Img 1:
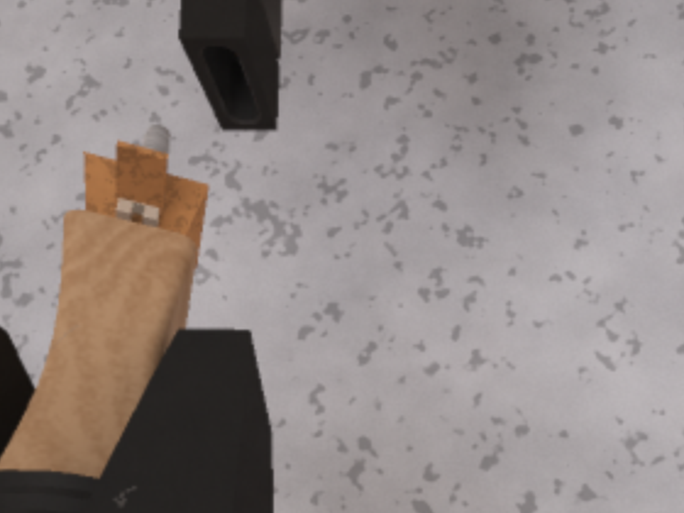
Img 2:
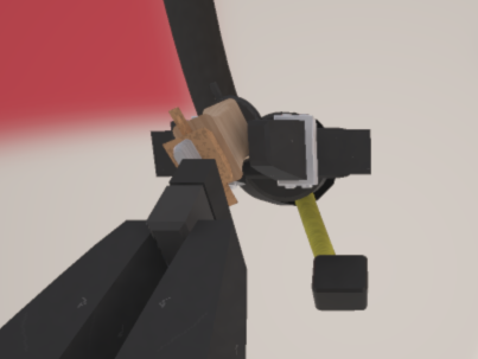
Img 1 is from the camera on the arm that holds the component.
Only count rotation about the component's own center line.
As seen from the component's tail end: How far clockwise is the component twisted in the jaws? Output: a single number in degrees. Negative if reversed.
20
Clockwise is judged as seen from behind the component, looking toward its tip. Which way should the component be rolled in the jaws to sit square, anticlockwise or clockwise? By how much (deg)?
20 degrees anticlockwise
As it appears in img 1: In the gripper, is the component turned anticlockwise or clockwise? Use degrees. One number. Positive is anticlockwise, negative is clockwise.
-20
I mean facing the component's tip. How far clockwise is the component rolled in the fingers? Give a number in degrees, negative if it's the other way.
-20
